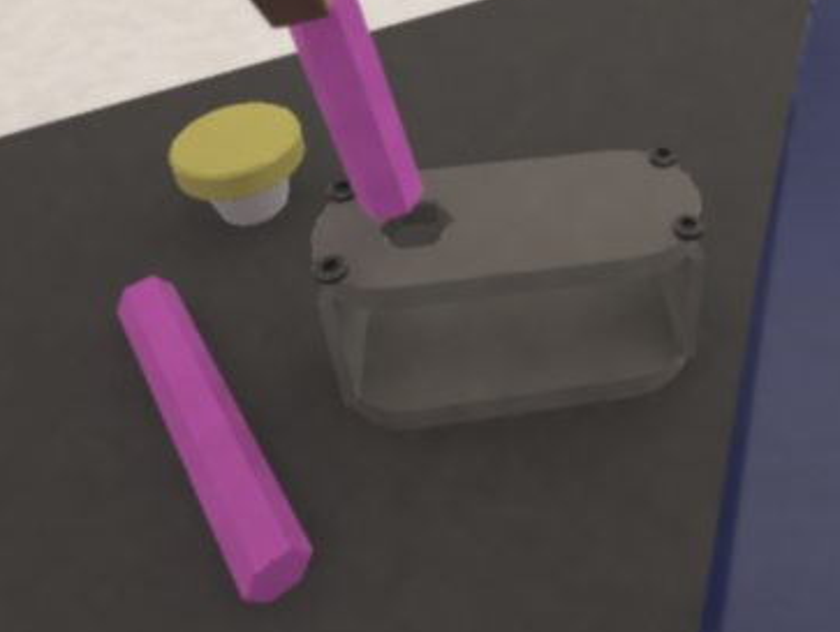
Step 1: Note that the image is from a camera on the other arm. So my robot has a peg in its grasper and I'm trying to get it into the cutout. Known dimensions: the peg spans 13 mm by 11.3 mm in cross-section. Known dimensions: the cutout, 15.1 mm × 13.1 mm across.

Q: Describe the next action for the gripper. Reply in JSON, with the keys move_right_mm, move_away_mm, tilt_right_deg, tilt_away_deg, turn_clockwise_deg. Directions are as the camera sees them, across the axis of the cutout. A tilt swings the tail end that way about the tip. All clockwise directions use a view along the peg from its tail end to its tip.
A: {"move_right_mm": 3.8, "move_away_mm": 0.6, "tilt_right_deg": 8, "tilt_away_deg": -1, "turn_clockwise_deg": 5}
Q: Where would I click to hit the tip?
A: (392, 199)
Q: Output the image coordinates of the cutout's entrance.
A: (415, 222)
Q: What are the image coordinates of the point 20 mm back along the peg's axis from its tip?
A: (364, 124)
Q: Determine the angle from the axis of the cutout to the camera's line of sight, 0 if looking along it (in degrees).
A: 47
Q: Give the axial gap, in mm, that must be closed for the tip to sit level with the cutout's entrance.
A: 8 mm
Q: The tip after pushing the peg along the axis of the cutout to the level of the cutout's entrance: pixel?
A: (397, 228)
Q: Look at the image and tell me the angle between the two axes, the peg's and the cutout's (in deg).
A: 8
